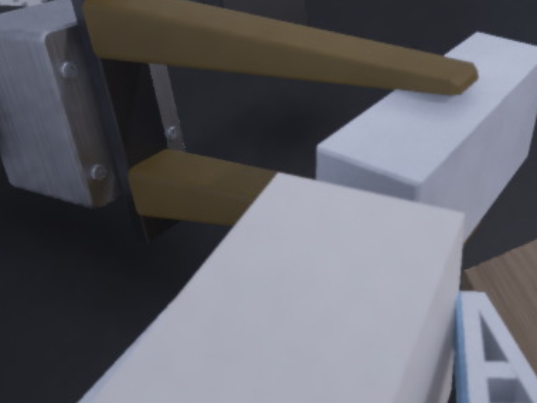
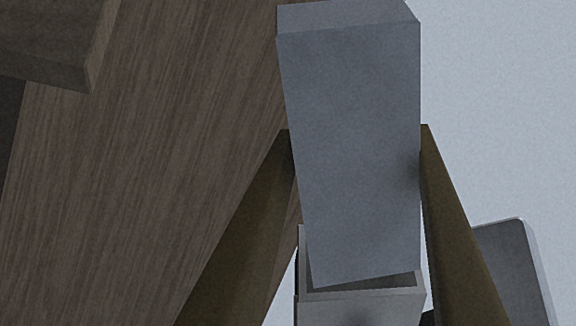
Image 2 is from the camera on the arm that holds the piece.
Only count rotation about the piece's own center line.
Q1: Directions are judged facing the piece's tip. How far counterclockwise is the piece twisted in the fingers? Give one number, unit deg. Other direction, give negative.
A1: -10.1
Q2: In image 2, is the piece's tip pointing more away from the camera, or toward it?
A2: Away
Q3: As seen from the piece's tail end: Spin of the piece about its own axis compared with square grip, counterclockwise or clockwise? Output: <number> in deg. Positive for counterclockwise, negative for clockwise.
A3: 10.1
